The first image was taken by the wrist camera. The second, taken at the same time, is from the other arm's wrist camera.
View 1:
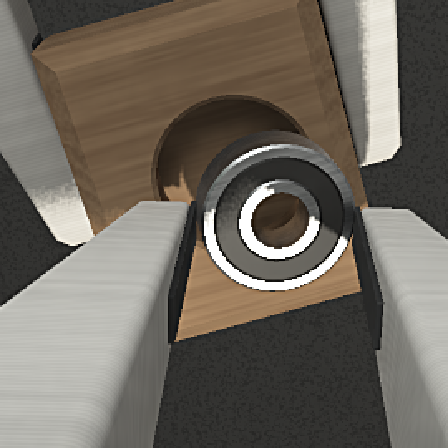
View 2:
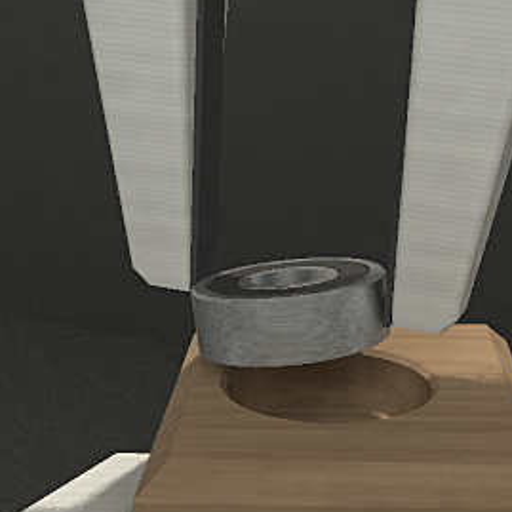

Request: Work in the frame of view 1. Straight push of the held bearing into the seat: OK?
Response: Not yet. Swing the held bearing's back end 7.1° left and 3.5° towards the camera, pivoting on its leading end. Move the held bearing 4 mm left and 3 mm towards the camera. Then guide it straight in.
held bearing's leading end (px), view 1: (270, 203)
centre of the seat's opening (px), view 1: (234, 176)
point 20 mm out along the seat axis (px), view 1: (239, 235)
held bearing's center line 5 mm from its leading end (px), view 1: (278, 219)
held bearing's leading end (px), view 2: (294, 339)
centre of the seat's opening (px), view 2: (329, 380)
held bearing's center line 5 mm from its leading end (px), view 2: (288, 283)
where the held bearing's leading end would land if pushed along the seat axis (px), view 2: (294, 366)
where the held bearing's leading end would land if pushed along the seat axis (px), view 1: (269, 196)
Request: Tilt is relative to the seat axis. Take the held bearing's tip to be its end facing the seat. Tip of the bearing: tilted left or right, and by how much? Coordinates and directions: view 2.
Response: Right by 6.4°
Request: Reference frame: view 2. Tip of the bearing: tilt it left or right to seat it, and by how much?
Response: Left by 6.4°
